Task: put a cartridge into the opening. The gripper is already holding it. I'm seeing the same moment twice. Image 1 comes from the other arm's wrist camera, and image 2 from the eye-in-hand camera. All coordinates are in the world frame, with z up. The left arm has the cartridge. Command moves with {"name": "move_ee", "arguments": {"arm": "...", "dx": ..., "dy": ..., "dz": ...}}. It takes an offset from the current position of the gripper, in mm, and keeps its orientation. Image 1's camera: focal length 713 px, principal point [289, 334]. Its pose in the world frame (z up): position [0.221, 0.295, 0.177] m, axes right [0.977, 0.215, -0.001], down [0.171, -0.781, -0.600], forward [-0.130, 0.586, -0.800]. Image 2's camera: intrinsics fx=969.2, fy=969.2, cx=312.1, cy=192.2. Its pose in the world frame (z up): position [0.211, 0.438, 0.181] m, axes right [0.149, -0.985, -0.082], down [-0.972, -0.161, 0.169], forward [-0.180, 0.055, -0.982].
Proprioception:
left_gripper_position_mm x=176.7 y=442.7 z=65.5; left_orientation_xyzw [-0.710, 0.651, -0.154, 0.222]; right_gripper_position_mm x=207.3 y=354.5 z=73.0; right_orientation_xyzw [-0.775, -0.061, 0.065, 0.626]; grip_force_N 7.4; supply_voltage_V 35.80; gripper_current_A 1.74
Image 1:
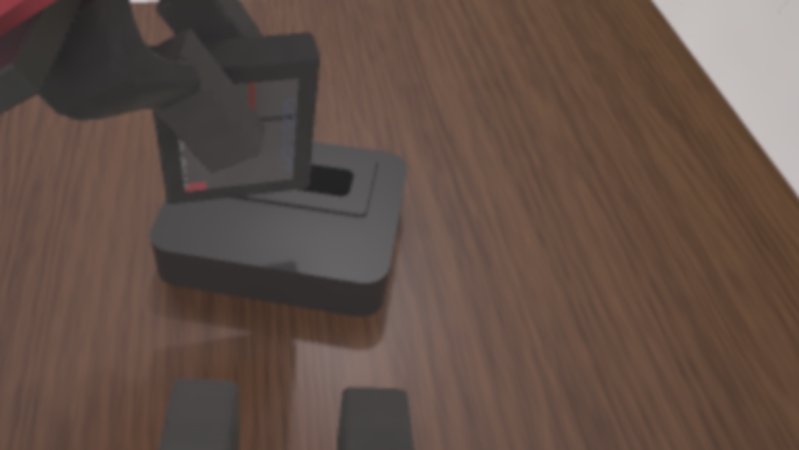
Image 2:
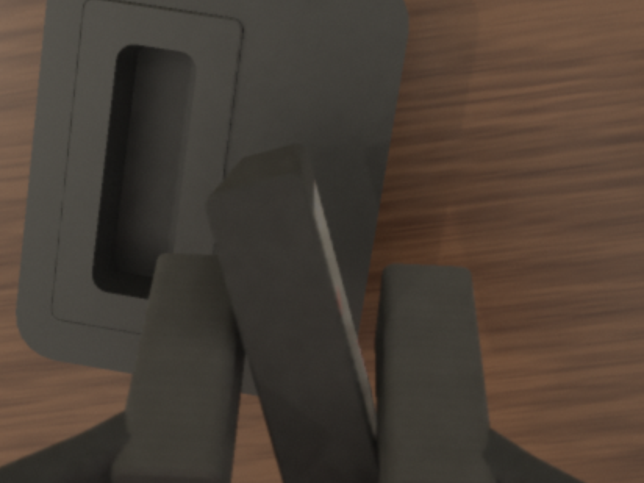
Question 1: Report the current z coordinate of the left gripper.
65.5 mm
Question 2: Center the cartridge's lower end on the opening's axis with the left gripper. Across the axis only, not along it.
{"name": "move_ee", "arguments": {"arm": "left", "dx": 7.8, "dy": 31.8, "dz": 0.0}}
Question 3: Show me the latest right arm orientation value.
[-0.775, -0.061, 0.065, 0.626]
